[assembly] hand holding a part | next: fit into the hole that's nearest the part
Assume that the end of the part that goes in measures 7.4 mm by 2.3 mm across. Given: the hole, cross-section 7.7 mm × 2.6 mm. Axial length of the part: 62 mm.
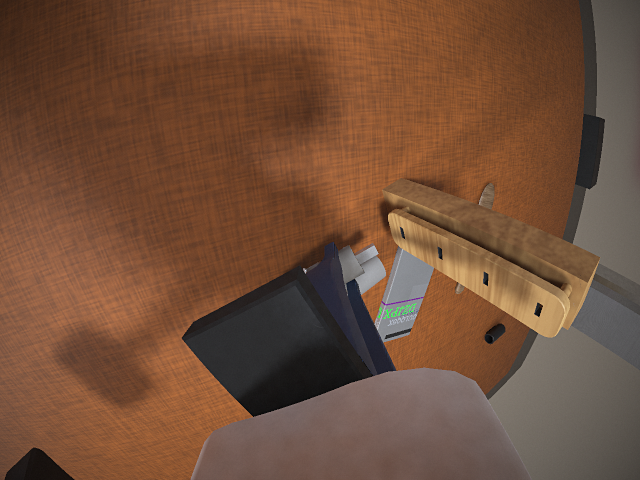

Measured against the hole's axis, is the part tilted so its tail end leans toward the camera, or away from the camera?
away

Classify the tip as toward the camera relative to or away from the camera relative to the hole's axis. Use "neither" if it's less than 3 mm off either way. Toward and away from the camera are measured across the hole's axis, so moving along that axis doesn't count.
neither

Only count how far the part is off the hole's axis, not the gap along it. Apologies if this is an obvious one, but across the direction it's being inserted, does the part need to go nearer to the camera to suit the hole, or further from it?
nearer

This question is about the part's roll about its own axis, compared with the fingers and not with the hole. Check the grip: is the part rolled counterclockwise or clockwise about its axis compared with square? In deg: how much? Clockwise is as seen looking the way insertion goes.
Can't tell exactly from this view: probably between 53 deg clockwise and 18 deg clockwise. A closer look or another angle would help.

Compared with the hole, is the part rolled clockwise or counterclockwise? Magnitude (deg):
Unclear from this view: probably between 13 deg clockwise and 23 deg counterclockwise. I'd look again from closer, or from another side.
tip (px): (375, 248)
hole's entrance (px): (402, 233)
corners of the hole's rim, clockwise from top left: (399, 227), (402, 228), (405, 239), (402, 237)
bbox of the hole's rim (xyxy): [399, 227, 405, 239]
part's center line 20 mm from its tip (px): (344, 265)
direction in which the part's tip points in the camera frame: [0.86, -0.50, -0.10]
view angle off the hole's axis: 62 deg
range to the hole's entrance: 17.1 cm
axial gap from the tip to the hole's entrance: 18.3 mm
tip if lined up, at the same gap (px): (378, 250)
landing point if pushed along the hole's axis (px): (399, 231)
